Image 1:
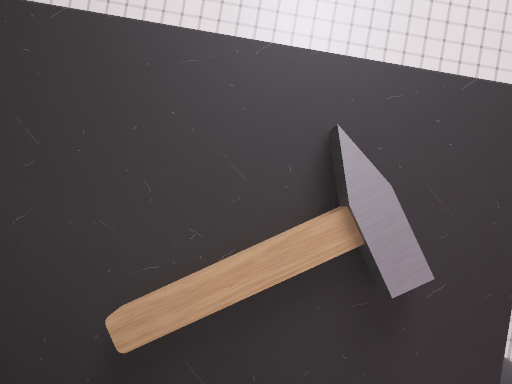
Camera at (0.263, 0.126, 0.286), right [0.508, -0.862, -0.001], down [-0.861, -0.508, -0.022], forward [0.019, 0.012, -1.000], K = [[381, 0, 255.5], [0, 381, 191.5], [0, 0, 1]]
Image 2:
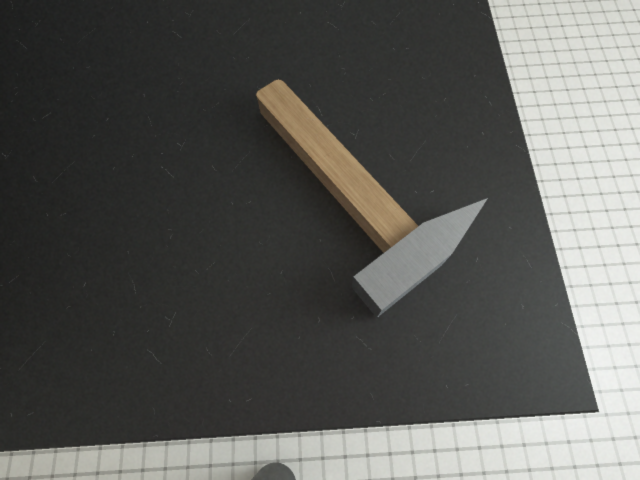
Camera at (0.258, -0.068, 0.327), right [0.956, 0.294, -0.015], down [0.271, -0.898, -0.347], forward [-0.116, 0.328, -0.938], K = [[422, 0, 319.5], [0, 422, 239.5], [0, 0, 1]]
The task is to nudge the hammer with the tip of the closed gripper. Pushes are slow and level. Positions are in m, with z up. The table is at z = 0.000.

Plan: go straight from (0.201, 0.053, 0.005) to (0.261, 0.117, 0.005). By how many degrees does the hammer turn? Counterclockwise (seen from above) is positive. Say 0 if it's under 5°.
-39
